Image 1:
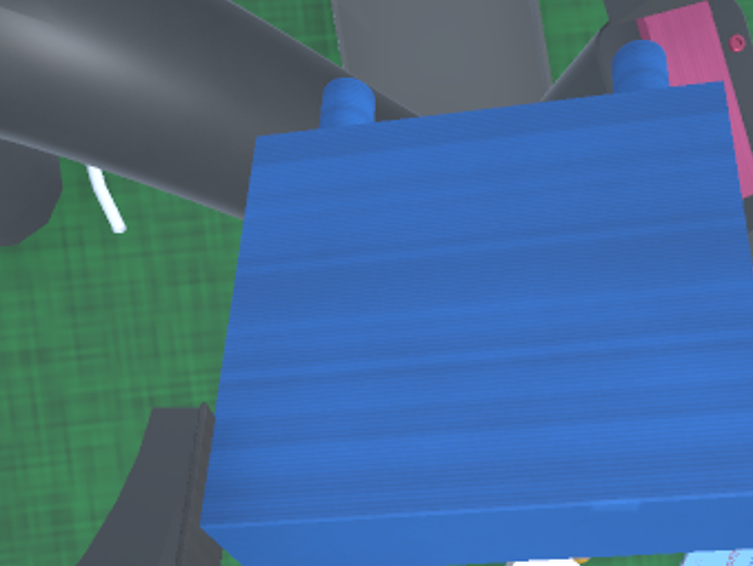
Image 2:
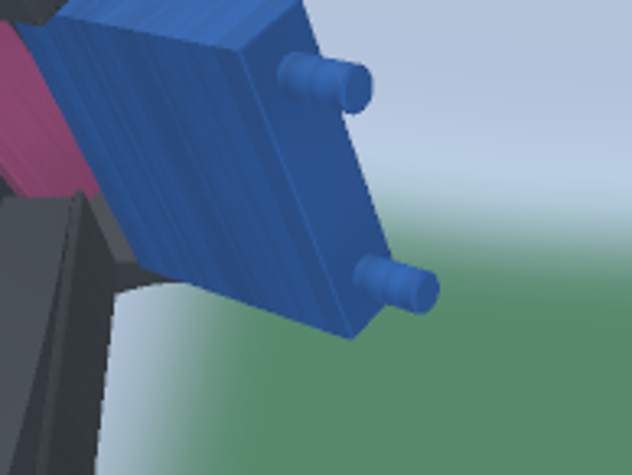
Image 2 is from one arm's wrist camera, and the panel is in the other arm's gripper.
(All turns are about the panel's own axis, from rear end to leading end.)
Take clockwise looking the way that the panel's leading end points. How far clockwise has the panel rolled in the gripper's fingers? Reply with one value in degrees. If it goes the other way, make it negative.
-8.5
